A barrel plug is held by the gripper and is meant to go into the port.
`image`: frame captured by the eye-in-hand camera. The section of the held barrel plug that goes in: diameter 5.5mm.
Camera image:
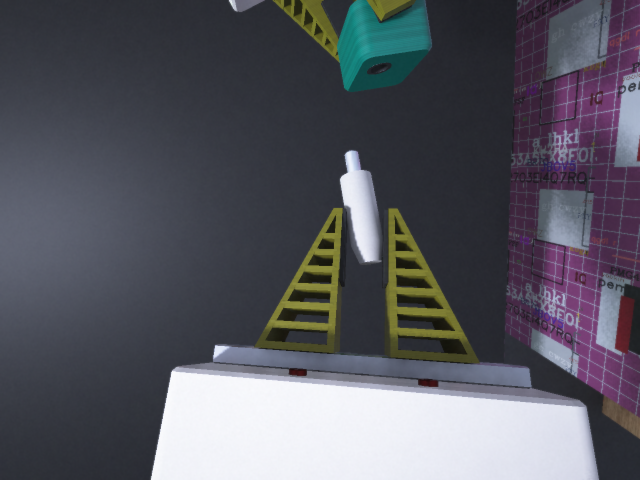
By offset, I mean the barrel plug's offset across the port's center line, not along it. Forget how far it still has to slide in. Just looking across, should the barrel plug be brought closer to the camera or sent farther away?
closer
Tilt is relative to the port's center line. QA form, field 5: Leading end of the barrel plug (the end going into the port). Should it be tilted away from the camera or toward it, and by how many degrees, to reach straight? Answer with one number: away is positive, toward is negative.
-19.3°
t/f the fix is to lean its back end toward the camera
false
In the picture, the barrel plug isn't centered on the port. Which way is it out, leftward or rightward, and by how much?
Leftward, 15 mm
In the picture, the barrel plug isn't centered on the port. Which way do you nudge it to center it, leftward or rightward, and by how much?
Rightward, 15 mm
